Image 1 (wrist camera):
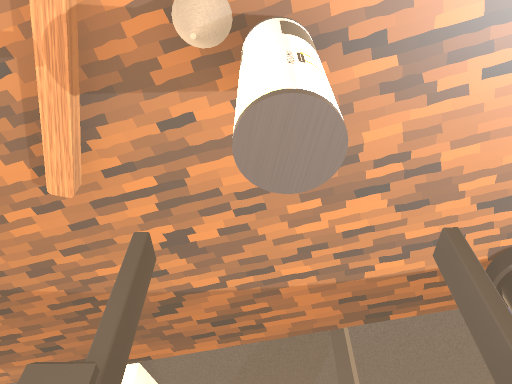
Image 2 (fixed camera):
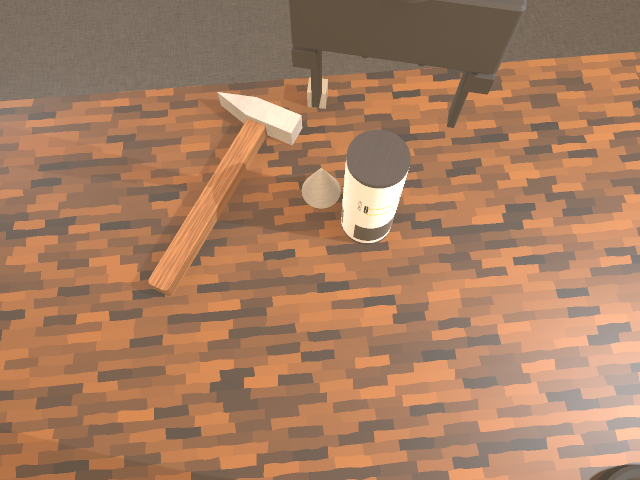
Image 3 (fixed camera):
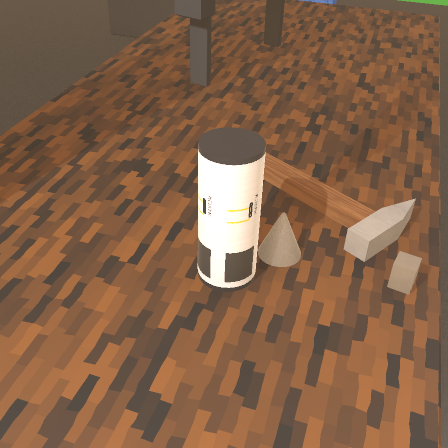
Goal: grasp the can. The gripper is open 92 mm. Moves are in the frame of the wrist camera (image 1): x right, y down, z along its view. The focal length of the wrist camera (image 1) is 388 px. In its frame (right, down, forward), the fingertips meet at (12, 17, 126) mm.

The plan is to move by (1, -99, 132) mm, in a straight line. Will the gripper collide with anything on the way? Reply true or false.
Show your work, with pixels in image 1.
Path of the gripper's tip: (294, 243) to (275, 68)
Height above the table: 197 mm to 32 mm
After 126 mm, the body of the gripper hits the can at (232, 137).
Answer: true

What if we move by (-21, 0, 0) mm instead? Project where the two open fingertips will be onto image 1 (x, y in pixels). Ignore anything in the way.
(89, 245) and (371, 241)

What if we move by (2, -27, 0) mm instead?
(158, 163) and (441, 158)

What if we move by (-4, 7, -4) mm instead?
(136, 268) and (429, 264)

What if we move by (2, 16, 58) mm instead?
(190, 263) and (384, 260)

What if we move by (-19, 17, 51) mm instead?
(141, 267) and (342, 264)

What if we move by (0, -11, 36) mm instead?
(176, 208) and (396, 204)

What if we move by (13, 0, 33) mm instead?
(206, 234) and (430, 231)

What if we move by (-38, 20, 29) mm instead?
(78, 285) and (307, 282)
